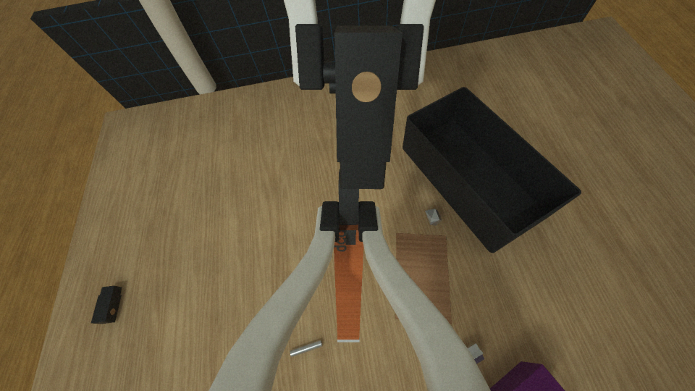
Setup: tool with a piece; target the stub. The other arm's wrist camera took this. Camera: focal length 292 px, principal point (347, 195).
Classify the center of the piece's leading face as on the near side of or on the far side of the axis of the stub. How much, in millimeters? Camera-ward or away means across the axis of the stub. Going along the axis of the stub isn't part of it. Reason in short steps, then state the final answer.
Leading end at (361, 175), stub at (348, 174)
Gap along the axis ≈ 2.6 mm
Pushed straight on, it lands at (360, 181)
Its miss has a component of 6.9 px to the near side
Scale that way ≈ 1.48 px/mm
Offset = 6.9 / 1.48 = 4.7 mm
Final answer: 4.7 mm to the near side
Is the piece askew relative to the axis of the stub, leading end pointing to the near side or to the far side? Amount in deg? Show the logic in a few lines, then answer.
If it were straight, the piece would be seen about 57° from end-on
It's seen about 59° from end-on
Its rear end leans 59 - 57 = 2° to the far side, so its leading end points to the near side
Final answer: 2 degrees to the near side
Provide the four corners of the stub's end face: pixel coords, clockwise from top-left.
(341, 168), (355, 168), (356, 180), (341, 180)
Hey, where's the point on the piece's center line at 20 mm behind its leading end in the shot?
(363, 123)
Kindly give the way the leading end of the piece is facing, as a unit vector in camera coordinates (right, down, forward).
[0.00, 0.82, 0.57]
